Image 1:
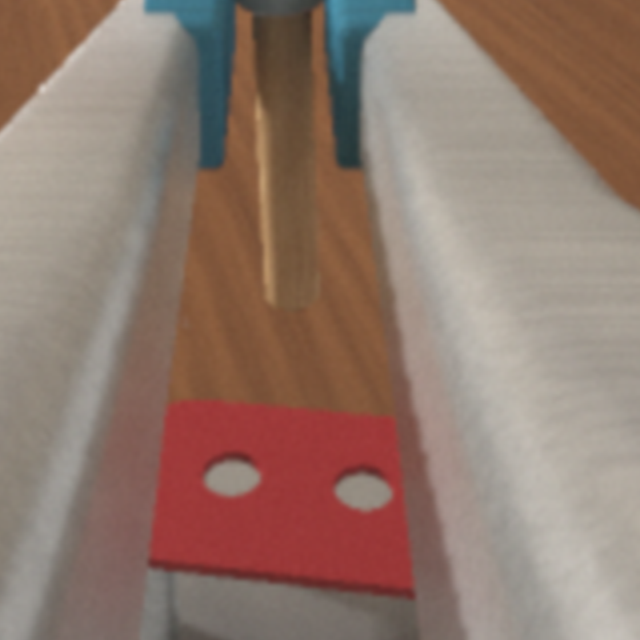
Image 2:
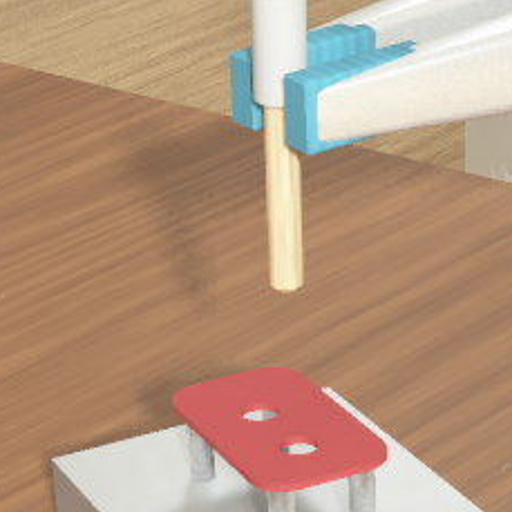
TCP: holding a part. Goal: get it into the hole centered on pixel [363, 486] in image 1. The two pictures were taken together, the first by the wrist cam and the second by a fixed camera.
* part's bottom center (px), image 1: (292,301)
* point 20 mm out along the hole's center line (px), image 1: (368,352)
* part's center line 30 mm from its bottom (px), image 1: (283,58)
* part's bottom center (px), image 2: (286,287)
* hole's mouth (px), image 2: (259,411)
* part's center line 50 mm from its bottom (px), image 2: (278,24)
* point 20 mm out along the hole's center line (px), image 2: (254,316)
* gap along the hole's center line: 28.3 mm
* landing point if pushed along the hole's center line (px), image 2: (293,425)
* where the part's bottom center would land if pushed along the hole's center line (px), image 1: (291,496)
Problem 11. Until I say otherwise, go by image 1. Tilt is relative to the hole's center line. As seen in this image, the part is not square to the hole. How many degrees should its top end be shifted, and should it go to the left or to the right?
2 degrees, to the right
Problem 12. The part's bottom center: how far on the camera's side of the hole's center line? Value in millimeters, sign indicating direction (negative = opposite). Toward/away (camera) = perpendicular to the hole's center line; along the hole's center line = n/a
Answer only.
+2.2
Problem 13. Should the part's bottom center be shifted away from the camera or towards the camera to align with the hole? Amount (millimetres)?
away, 2.2 mm
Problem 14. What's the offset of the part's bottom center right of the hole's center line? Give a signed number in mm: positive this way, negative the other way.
-8.8
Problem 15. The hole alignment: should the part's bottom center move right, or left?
right
